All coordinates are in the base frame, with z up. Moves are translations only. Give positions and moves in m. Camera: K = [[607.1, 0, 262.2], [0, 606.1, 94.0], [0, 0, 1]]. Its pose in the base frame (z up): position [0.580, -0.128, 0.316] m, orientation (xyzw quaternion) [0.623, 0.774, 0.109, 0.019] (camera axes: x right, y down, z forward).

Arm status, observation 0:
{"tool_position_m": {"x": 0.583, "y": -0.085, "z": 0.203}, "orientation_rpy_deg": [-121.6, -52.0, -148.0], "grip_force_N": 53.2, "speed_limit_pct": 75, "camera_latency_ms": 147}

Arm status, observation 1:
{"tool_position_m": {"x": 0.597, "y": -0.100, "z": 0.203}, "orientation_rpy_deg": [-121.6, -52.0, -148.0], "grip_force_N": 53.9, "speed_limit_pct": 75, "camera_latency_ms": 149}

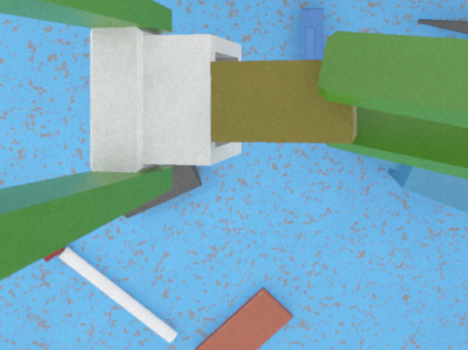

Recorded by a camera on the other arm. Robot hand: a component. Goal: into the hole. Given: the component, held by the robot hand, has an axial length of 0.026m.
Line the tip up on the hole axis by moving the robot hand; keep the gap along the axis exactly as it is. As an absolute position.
{"x": 0.598, "y": -0.098, "z": 0.198}
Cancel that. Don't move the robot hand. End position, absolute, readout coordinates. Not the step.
{"x": 0.597, "y": -0.100, "z": 0.203}
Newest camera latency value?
149 ms
